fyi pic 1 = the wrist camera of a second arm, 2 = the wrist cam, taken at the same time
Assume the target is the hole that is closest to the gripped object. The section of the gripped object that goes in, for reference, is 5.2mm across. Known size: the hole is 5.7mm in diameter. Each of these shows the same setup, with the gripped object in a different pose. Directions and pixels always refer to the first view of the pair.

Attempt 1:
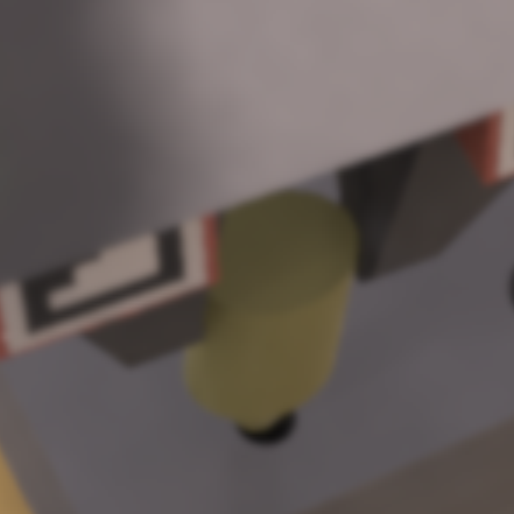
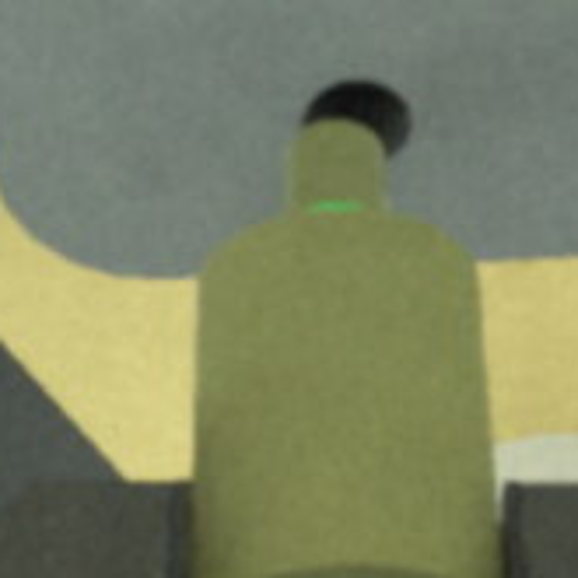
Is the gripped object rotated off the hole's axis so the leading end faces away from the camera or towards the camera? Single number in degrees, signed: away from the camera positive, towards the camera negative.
4
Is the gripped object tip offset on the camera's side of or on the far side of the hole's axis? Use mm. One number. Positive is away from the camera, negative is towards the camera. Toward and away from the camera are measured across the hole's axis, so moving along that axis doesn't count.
0

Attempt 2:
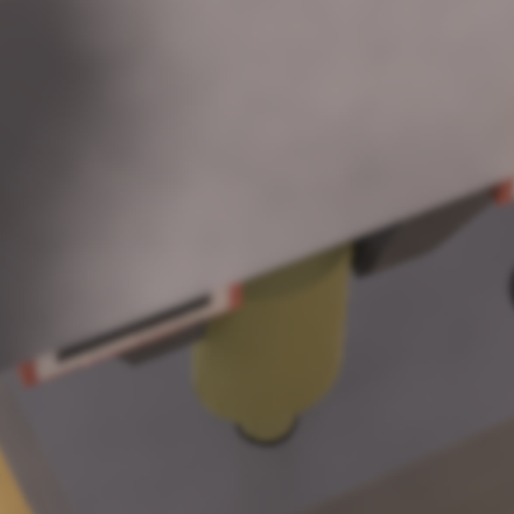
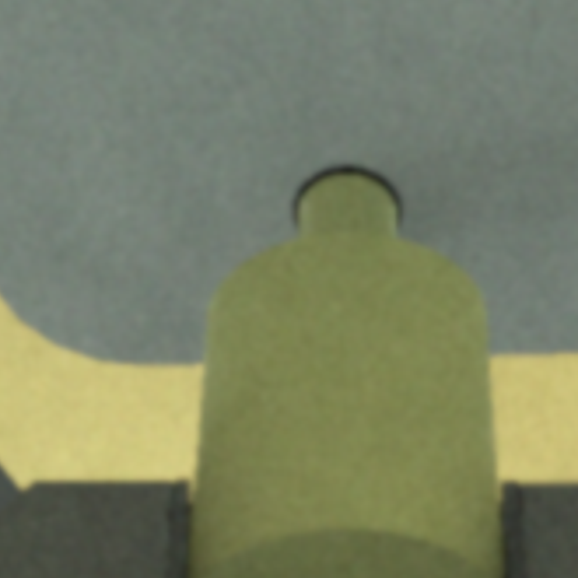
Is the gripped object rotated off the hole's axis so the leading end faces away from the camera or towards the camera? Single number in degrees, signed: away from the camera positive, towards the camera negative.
0
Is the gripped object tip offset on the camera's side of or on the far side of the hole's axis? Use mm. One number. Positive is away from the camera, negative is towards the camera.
0

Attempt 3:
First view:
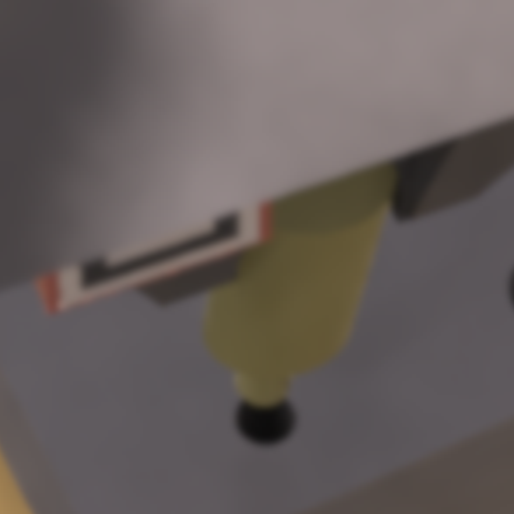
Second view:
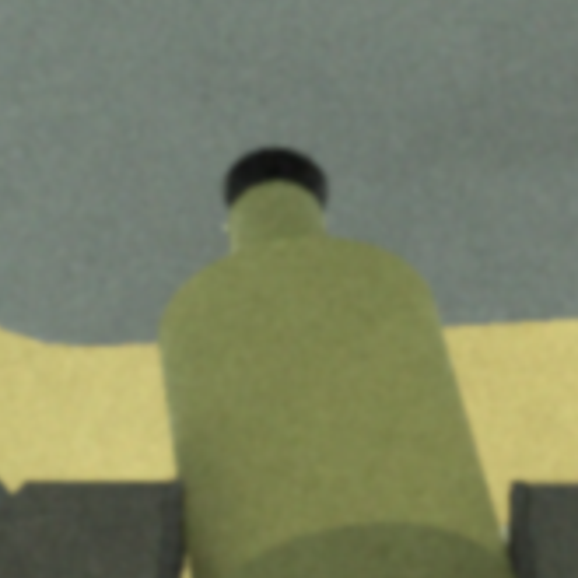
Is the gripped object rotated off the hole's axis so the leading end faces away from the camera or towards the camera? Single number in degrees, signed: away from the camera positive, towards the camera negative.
-4
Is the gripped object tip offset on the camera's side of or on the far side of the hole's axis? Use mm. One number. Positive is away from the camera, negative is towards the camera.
1
